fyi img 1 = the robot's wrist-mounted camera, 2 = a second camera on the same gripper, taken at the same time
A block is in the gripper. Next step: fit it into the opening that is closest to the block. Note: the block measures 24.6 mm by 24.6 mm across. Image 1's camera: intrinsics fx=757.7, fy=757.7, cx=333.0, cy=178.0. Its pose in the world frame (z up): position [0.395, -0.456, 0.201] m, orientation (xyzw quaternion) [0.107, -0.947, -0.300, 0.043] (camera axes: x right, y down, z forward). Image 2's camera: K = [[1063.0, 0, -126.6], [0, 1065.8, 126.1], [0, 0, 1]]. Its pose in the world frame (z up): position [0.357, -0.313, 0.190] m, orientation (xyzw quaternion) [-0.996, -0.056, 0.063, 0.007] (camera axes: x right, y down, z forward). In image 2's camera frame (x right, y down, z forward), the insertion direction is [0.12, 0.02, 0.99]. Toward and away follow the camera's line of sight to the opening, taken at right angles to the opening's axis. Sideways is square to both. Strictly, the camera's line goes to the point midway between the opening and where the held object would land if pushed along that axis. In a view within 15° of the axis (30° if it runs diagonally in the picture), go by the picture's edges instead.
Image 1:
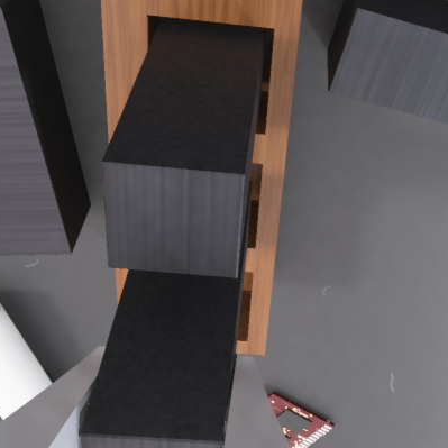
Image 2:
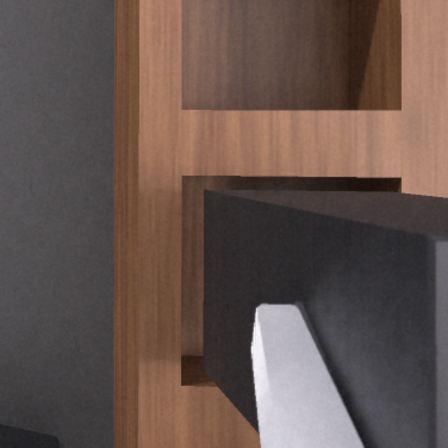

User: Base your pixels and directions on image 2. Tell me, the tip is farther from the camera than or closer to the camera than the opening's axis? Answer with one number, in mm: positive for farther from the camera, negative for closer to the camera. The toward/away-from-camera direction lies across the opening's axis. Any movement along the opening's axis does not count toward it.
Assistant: -0.3
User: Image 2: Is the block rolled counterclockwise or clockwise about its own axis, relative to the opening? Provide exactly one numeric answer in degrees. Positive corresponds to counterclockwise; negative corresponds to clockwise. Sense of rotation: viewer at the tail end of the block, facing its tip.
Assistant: 0
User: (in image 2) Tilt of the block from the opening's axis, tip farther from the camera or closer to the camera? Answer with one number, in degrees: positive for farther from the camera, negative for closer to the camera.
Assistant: 0
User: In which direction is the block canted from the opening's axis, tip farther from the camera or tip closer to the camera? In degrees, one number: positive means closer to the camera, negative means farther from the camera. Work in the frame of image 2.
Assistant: 0
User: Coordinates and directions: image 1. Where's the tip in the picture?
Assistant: [203, 212]
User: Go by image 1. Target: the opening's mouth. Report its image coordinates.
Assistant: [205, 203]
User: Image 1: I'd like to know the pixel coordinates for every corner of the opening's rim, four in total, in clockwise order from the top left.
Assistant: [149, 153], [262, 163], [255, 248], [151, 239]
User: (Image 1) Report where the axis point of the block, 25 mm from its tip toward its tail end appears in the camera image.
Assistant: [191, 276]
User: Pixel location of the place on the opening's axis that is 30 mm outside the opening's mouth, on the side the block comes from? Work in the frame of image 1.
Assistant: [190, 278]
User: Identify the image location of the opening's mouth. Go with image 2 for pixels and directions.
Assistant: [290, 282]
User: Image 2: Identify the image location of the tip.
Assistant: [296, 281]
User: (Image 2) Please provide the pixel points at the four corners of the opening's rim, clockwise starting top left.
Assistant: [181, 175], [401, 177], [402, 393], [181, 385]
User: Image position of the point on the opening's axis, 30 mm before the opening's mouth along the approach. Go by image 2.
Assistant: [361, 316]
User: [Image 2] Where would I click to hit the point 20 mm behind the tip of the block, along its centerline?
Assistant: [341, 302]
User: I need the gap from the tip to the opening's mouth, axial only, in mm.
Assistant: 3.5
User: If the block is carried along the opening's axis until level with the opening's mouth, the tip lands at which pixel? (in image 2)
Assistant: [289, 278]
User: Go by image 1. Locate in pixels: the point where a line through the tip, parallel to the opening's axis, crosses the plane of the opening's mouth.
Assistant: [205, 205]
